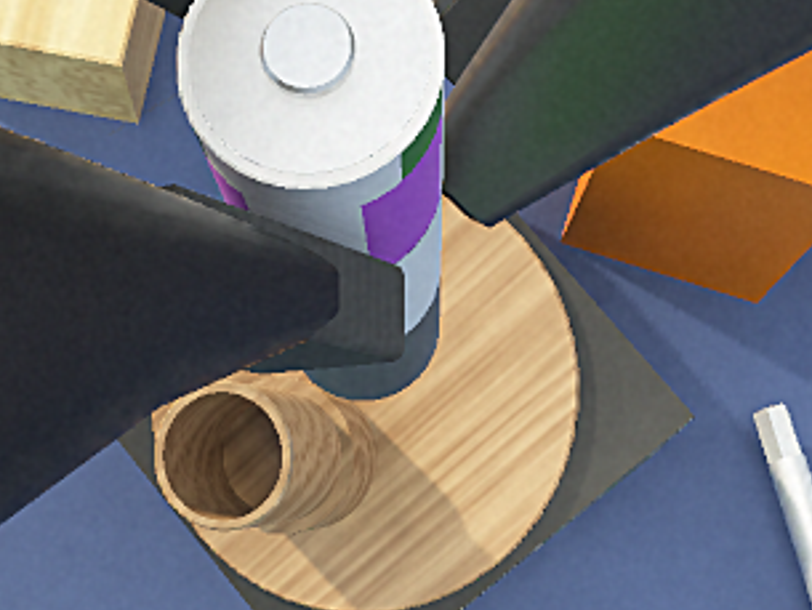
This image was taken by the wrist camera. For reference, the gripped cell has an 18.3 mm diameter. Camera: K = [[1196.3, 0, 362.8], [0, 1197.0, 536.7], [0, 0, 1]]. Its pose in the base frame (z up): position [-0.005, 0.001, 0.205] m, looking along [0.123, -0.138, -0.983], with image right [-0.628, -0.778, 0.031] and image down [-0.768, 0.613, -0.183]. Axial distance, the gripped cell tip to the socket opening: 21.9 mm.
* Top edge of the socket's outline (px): [230, 392]
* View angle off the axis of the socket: 22.2 degrees
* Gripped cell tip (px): [364, 328]
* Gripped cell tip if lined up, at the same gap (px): [156, 456]
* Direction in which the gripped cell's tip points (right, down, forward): [0.06, 0.11, 0.99]
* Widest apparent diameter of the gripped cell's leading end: 151 px
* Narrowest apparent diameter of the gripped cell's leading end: 145 px
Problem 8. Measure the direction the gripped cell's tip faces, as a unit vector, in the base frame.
[0.00, -0.12, -0.99]
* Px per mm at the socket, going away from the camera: 6.4
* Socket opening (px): [221, 456]
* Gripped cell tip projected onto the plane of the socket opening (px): [405, 344]
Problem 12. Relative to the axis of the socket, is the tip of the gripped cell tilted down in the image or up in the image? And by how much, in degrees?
11.7 degrees down
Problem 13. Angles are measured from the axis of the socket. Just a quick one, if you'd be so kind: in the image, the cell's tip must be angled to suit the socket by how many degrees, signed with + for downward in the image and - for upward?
-11.7°
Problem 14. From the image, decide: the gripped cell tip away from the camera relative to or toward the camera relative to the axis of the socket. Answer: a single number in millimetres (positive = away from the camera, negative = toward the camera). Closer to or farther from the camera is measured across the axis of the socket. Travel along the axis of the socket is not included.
-24.9
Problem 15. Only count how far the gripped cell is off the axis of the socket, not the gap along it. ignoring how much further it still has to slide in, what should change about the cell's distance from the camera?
make it farther
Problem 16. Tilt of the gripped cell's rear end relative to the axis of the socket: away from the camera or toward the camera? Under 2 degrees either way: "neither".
Toward
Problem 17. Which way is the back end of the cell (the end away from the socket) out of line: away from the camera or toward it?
Toward it
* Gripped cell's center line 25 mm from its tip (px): [349, 257]
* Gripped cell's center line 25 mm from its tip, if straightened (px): [298, 302]
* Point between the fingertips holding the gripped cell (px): [328, 160]
